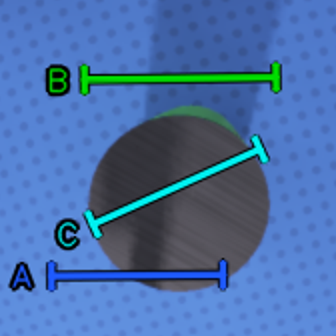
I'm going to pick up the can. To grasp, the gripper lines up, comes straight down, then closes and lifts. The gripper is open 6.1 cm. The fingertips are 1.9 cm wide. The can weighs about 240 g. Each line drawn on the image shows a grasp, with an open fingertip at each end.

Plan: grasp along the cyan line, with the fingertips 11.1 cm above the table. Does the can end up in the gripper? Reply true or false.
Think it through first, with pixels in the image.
Open fingertips: [93, 224] and [259, 149]
Way in: clear.
The fingers overlap it by 2.3 cm from their tips.
Width at the pads: 5.2 cm
Once gripped, the pads press on it head-on.
Weight: about 240 g
Center of mass: [186, 173], 0.3 cm horizontally from the middle of where it's gripped
The pads can hold that.
Answer: true
